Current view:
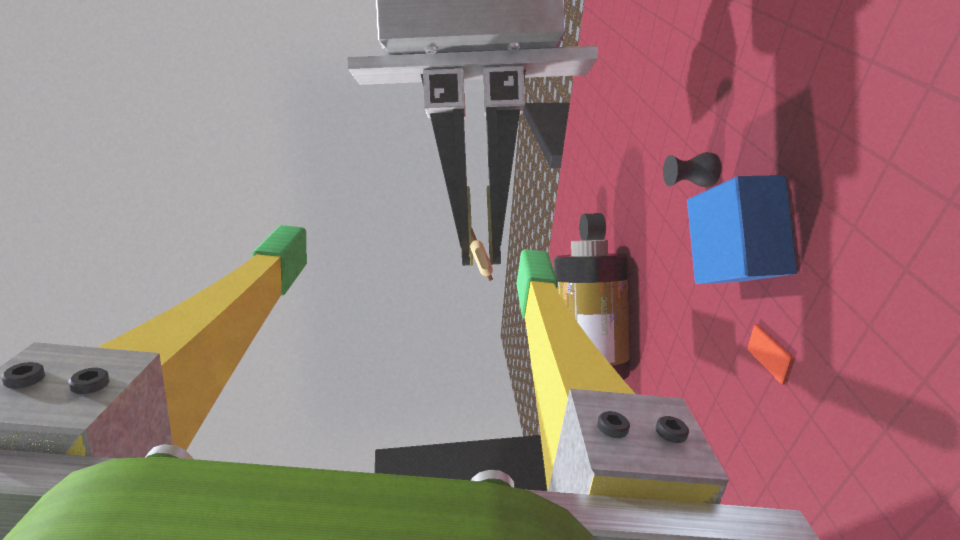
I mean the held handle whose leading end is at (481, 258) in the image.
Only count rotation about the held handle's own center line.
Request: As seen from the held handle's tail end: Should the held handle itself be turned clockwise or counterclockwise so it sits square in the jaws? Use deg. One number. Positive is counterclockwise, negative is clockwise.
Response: +20
